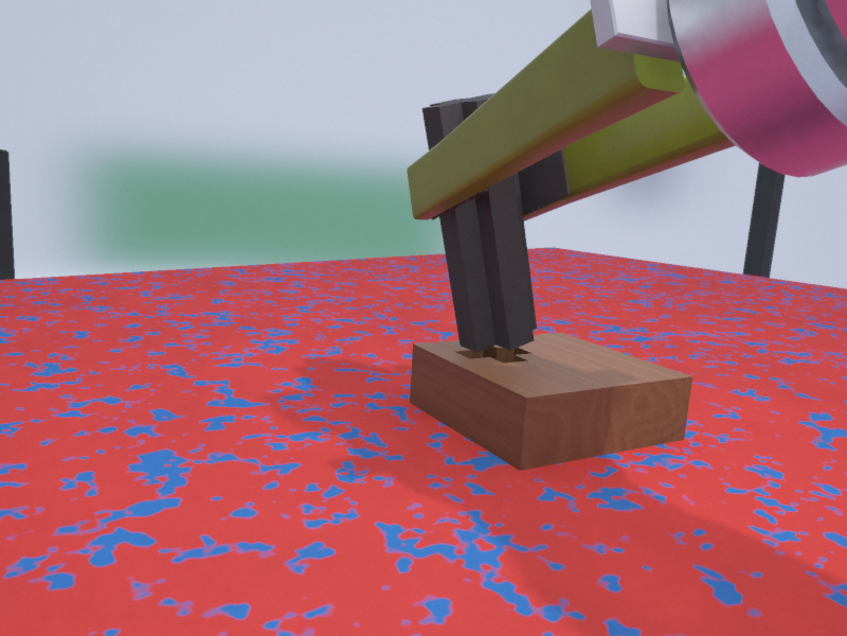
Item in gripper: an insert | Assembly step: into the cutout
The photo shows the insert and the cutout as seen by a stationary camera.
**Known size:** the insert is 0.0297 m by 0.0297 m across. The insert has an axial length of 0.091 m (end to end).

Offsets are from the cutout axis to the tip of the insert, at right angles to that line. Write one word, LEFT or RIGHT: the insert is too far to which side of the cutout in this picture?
RIGHT
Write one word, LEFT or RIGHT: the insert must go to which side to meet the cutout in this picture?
LEFT
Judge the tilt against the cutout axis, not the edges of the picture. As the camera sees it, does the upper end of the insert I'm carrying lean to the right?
No
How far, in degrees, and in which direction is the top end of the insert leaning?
12° to the left
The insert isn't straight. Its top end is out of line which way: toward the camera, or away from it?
toward
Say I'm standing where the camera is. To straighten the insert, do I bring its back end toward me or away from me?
Away
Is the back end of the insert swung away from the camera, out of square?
No
